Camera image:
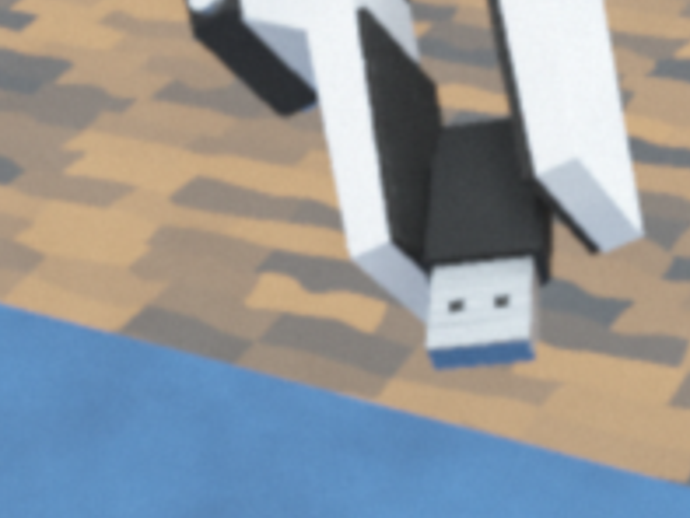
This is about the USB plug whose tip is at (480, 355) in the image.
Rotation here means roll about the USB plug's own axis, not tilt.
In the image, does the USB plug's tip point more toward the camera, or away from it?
Toward
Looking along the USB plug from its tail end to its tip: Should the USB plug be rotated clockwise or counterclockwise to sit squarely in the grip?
Clockwise
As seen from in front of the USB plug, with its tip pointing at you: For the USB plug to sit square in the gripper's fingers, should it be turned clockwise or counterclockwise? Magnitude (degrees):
Counterclockwise, 16 deg
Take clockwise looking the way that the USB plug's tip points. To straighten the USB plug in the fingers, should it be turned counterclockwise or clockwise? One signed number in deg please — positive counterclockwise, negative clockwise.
-16
